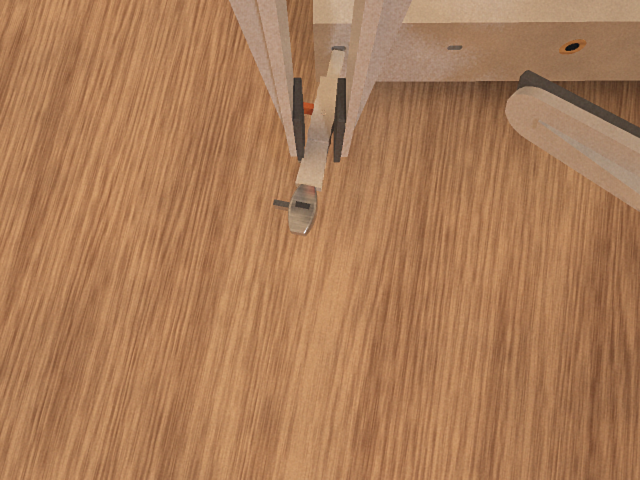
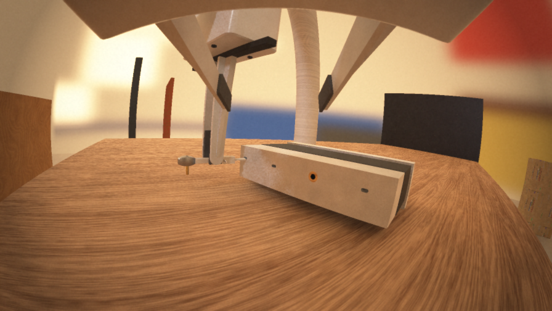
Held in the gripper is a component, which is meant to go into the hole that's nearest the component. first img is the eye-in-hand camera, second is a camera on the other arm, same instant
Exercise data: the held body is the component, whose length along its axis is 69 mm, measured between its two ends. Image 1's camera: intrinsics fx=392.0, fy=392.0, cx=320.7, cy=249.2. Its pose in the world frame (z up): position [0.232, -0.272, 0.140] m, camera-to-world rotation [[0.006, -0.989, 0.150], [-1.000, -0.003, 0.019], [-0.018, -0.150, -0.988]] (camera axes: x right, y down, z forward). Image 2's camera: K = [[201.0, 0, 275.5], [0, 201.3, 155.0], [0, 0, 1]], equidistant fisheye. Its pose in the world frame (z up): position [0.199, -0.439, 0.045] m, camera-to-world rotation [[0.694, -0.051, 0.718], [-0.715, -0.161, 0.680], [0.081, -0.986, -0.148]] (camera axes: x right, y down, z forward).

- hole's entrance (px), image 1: (338, 48)
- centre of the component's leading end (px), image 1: (338, 52)
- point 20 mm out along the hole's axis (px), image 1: (338, 99)
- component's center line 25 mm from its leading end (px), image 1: (324, 114)
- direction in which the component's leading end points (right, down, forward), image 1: [0.21, -0.97, 0.14]
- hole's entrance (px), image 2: (245, 158)
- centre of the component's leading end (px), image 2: (244, 159)
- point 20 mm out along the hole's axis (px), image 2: (229, 159)
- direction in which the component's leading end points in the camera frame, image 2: [0.82, -0.02, 0.57]
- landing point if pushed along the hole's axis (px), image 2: (245, 159)
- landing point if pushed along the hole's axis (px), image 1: (338, 50)
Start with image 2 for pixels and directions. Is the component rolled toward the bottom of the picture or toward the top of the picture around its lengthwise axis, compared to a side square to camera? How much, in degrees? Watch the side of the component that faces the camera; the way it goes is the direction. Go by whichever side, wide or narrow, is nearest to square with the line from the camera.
Hard to tell from this view: probably between 2 degrees up and 81 degrees down. I'd look again from closer, or from another side.
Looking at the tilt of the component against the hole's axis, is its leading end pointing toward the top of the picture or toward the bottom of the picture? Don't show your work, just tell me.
down
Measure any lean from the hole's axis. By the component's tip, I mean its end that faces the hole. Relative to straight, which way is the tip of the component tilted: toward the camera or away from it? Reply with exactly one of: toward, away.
toward
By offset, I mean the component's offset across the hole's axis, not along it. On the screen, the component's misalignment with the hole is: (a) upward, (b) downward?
(b) downward
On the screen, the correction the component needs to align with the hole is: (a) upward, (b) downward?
(a) upward
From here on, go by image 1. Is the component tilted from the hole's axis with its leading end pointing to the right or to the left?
right
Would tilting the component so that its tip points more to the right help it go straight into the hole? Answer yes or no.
no
